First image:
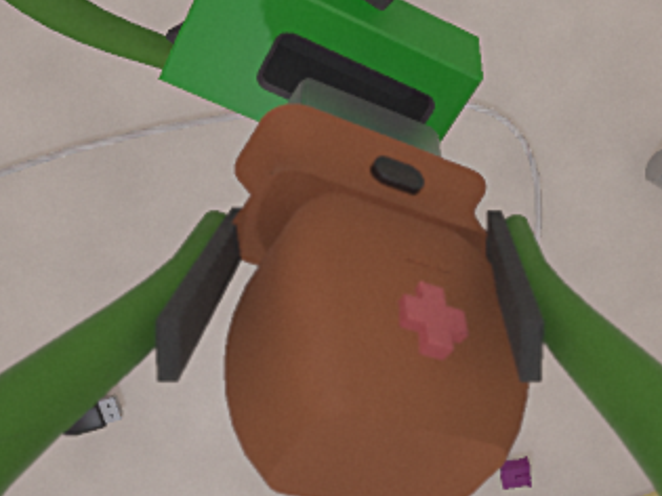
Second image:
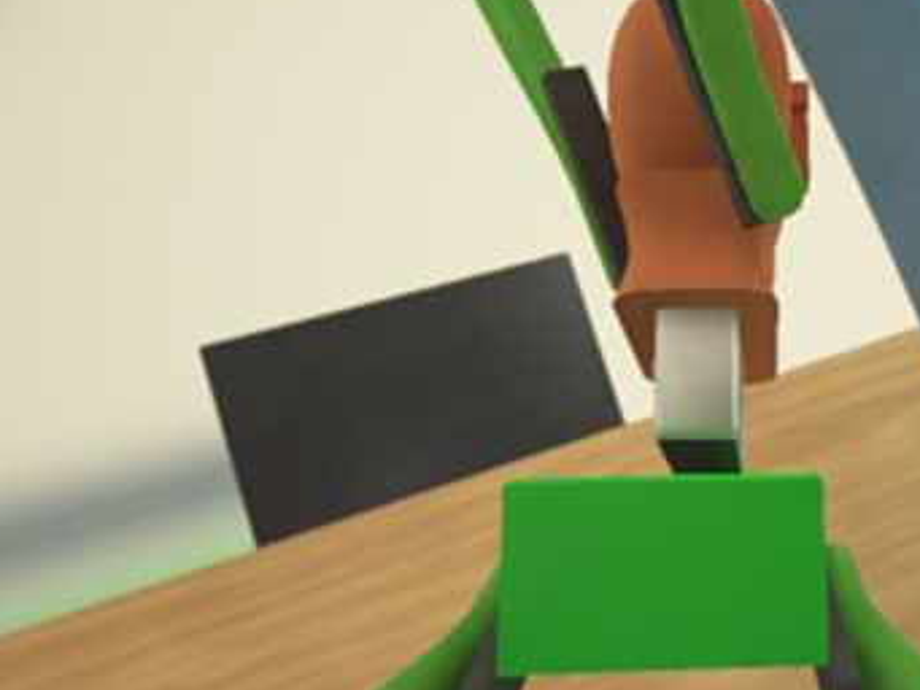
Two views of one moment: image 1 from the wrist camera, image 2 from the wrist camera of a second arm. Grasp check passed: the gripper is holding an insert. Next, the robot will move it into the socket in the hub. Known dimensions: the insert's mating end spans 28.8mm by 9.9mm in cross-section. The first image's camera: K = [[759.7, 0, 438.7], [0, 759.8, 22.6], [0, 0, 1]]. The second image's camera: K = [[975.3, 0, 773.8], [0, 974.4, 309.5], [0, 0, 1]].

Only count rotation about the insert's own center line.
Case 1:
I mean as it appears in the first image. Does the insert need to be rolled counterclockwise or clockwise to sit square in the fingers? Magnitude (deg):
counterclockwise, 30 deg
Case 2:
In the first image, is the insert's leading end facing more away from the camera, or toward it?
away
